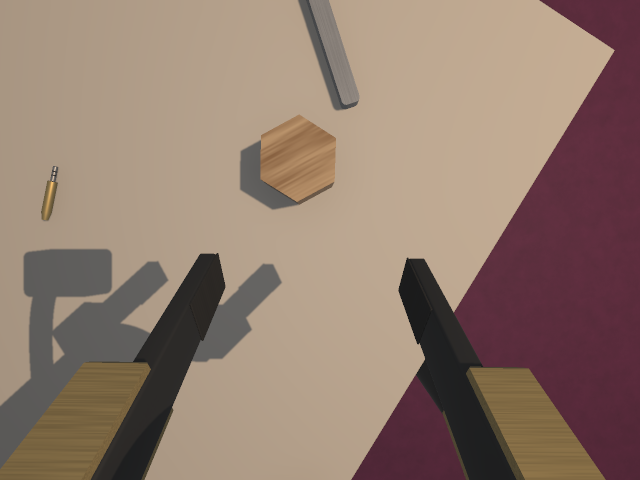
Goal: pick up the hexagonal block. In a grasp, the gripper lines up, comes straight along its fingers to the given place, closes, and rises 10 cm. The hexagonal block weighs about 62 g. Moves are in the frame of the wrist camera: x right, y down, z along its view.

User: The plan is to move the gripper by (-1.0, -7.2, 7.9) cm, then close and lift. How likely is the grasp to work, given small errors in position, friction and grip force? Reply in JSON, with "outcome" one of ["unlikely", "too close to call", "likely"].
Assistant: {"outcome": "too close to call"}

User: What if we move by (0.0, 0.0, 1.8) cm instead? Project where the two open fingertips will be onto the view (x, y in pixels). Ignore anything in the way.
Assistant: (233, 267) and (392, 270)

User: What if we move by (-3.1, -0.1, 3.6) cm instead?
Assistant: (195, 262) and (338, 266)

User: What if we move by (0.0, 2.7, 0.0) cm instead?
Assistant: (223, 323) and (403, 327)

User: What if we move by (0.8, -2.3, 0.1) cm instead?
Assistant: (238, 225) and (417, 229)
